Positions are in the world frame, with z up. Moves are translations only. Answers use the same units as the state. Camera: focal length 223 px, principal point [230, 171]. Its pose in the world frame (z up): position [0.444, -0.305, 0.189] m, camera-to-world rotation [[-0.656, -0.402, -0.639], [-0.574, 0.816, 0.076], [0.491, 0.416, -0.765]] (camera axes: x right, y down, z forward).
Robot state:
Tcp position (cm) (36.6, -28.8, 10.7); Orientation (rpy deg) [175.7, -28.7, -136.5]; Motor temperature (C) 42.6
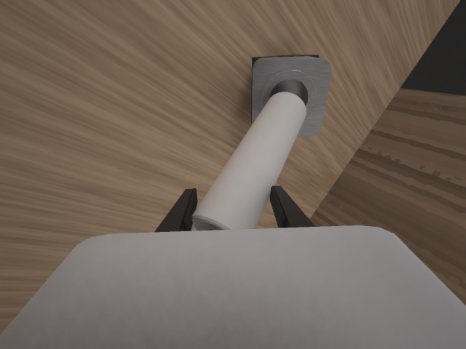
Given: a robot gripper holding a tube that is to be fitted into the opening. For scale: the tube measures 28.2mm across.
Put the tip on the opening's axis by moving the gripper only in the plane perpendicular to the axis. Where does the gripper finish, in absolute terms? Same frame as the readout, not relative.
(36.6, -29.3, 10.9)
